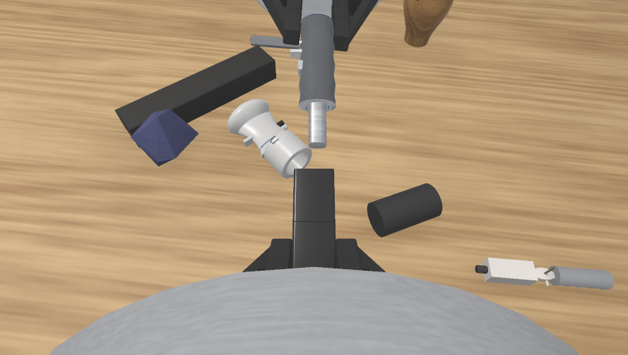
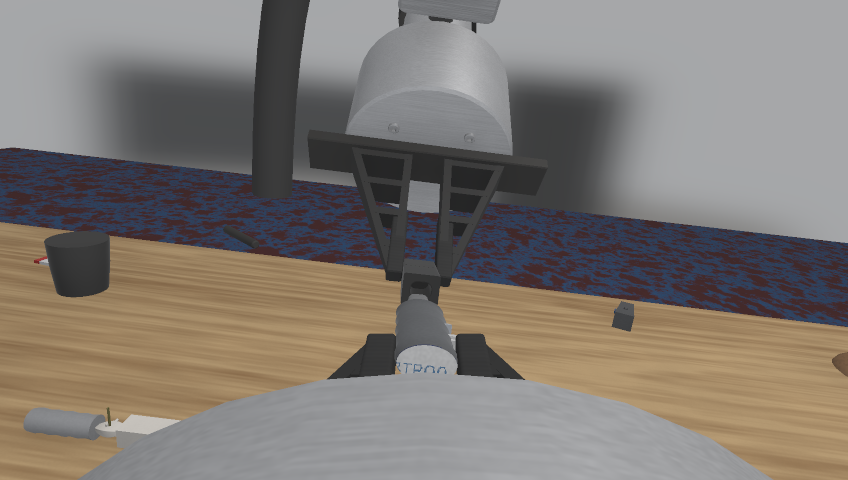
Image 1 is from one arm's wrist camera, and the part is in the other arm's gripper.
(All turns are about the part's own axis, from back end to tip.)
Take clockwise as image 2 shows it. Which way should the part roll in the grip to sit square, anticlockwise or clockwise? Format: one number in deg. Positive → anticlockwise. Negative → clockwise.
+7

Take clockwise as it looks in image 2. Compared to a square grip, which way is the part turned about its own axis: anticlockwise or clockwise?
Clockwise
